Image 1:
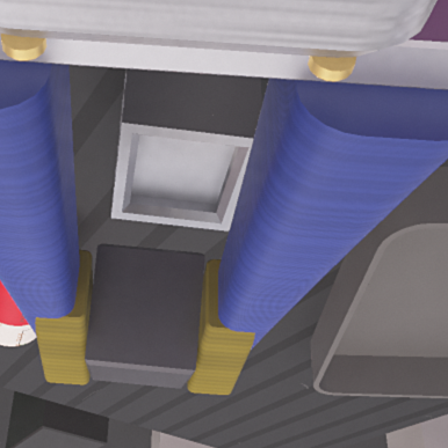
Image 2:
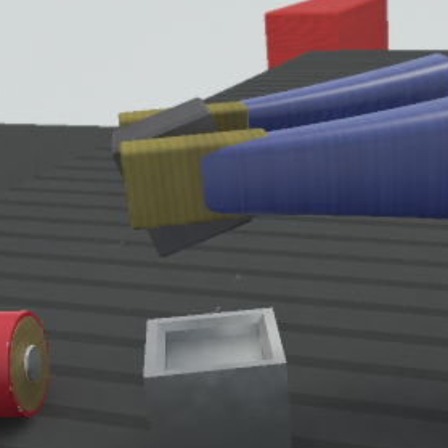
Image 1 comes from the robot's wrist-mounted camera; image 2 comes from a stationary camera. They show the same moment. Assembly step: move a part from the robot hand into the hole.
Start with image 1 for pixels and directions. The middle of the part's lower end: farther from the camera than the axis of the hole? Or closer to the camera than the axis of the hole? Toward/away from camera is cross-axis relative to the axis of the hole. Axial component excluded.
Closer

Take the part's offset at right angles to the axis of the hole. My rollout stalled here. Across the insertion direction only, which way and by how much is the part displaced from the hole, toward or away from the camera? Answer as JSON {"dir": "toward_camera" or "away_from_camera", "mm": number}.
{"dir": "toward_camera", "mm": 1.5}

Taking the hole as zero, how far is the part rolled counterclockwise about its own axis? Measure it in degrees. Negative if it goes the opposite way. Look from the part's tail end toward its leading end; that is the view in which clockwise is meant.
4

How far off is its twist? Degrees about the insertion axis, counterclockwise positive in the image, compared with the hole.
+4

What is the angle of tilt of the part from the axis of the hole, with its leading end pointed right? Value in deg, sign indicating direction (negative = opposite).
3

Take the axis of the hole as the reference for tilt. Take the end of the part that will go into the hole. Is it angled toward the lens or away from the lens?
Toward the lens
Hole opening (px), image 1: x=180, y=182
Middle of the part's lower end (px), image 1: x=149, y=264
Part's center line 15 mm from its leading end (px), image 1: x=143, y=324
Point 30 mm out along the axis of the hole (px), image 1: x=177, y=275
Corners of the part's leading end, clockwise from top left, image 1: x=102, y=243, x=200, y=252, x=190, y=282, x=105, y=274
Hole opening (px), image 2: x=212, y=340
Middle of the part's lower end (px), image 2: x=203, y=226
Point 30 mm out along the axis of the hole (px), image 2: x=201, y=229
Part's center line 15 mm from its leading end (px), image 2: x=179, y=171
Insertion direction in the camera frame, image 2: [0.04, 0.89, 0.45]
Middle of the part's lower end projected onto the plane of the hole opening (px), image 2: x=214, y=328
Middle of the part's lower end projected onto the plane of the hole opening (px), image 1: x=154, y=177
